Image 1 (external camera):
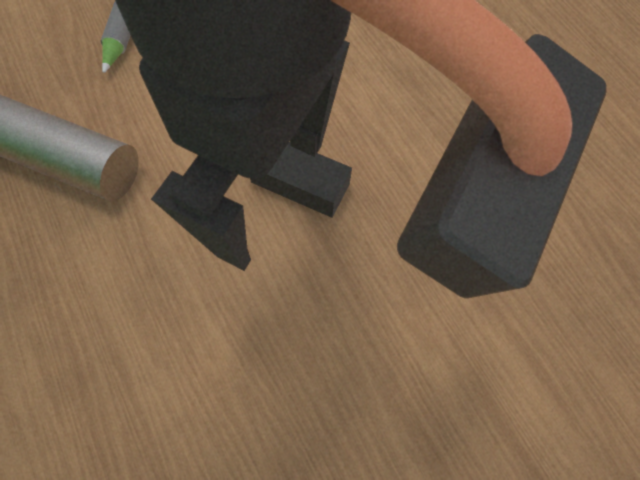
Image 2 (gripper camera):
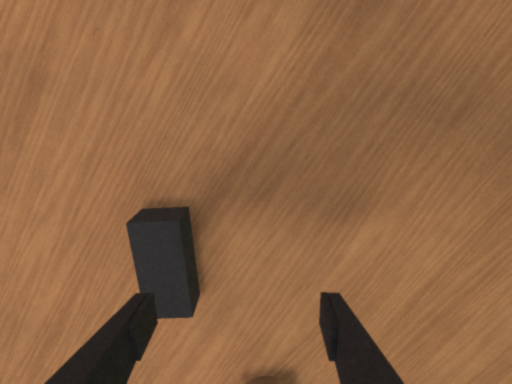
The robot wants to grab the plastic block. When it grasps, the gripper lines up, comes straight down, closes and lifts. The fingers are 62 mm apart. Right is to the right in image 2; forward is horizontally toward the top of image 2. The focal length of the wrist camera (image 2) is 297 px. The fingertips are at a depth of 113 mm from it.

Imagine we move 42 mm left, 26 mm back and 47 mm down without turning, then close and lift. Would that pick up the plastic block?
Yes

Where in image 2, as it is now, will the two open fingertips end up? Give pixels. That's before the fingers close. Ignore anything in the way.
(115, 289) and (225, 289)

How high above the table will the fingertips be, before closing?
11 mm

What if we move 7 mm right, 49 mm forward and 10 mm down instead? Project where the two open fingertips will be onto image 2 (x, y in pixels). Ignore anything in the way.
(171, 177) and (343, 175)

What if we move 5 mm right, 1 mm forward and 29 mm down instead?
(187, 265) and (319, 265)

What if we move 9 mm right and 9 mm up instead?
(173, 325) and (350, 325)
